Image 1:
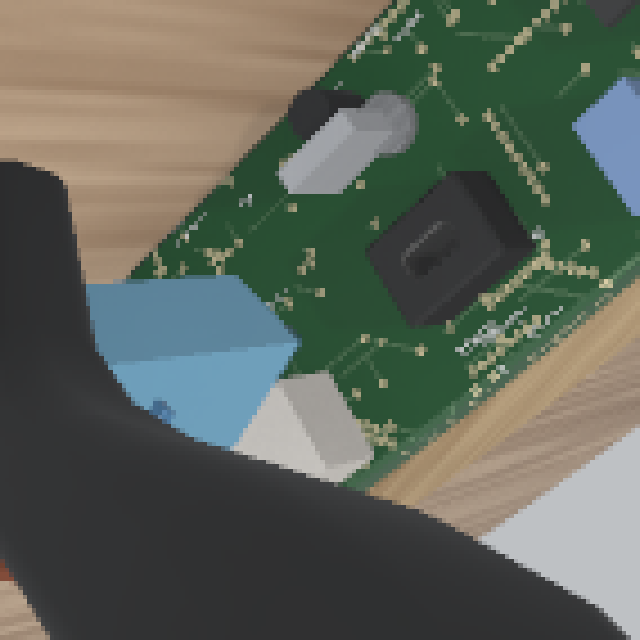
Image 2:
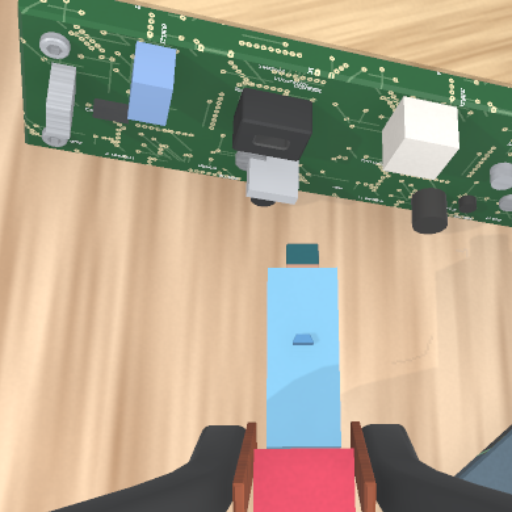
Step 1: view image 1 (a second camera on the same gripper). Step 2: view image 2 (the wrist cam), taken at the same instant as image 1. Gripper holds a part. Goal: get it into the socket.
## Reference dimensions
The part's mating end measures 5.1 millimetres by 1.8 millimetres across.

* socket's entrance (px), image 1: [430, 250]
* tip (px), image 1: [282, 355]
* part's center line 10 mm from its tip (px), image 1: [194, 367]
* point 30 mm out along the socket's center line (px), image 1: [216, 266]
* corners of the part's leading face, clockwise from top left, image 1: [291, 323], [305, 338], [274, 388], [260, 373]
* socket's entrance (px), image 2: [271, 142]
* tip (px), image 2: [302, 245]
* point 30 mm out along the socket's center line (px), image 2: [266, 302]
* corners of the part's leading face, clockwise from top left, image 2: [286, 243], [318, 243], [318, 248], [286, 248]
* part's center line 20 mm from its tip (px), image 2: [303, 366]
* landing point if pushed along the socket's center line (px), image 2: [304, 126]
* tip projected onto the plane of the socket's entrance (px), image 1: [432, 332]

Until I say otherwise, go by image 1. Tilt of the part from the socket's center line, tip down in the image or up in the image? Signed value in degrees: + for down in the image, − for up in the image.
0

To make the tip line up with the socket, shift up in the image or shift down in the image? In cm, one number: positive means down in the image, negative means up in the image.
-0.7

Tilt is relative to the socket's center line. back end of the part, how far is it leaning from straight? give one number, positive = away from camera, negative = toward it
+2°

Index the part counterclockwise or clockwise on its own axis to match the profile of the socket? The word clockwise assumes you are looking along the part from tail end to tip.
clockwise

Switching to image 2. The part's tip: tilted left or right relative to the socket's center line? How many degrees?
1° left
